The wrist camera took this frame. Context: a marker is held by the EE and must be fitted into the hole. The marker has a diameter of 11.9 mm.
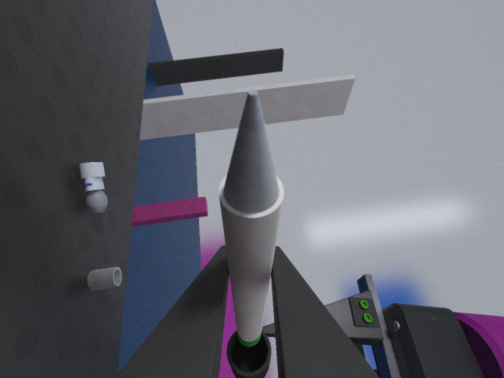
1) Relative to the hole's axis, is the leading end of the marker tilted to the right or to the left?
Left

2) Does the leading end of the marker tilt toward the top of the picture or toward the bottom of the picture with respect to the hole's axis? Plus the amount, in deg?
2.4 deg up

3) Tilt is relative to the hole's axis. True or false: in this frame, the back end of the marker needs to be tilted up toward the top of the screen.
True

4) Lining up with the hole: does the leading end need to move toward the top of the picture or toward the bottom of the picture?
Down

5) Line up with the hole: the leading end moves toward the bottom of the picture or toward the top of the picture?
Down
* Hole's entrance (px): (248, 349)
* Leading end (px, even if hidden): (249, 333)
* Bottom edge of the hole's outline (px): (248, 371)
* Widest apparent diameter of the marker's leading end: 21 px
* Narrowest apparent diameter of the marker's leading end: 19 px
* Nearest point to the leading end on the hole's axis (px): (248, 349)
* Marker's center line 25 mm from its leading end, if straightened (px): (247, 318)
